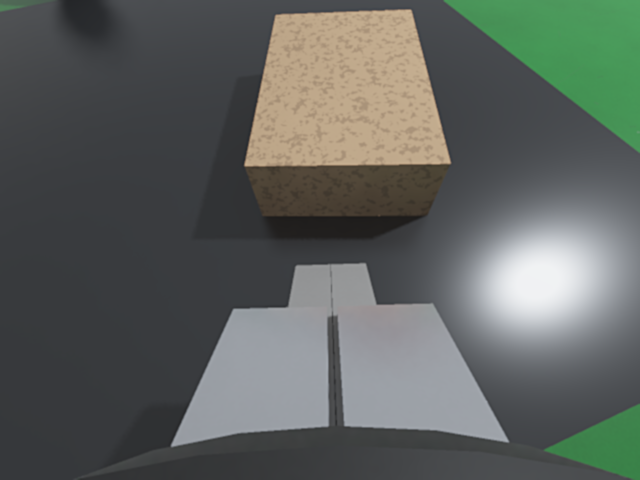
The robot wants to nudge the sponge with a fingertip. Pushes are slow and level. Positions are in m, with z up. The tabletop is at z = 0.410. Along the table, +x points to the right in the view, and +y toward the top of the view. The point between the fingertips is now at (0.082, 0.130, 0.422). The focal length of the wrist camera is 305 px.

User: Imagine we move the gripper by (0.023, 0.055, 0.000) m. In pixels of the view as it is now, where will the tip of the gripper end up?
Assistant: (386, 152)

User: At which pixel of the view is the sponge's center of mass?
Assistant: (343, 104)

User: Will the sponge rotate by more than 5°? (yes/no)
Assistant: yes
